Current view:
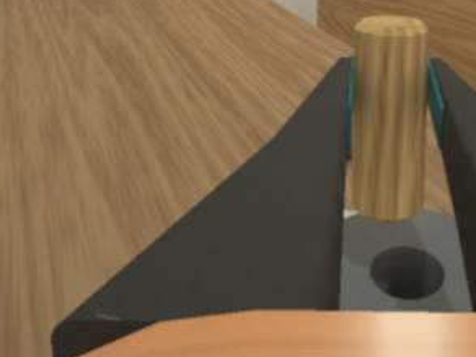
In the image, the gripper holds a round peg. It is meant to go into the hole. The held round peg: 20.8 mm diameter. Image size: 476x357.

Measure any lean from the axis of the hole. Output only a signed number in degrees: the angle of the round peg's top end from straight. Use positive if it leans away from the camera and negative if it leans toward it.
6
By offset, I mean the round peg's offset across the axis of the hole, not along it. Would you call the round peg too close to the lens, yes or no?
Yes
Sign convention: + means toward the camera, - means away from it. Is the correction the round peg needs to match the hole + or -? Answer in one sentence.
The correction is -.
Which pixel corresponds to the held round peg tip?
[387, 207]
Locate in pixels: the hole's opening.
[407, 271]
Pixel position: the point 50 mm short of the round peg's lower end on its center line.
[391, 34]
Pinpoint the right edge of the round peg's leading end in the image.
[416, 208]
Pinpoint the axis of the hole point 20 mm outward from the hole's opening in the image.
[408, 211]
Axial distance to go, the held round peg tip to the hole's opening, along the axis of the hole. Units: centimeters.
2.50 cm
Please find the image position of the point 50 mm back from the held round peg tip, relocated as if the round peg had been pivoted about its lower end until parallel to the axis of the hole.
[391, 39]
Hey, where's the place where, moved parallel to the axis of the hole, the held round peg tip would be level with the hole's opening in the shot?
[385, 284]
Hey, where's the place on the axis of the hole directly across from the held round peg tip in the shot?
[409, 196]
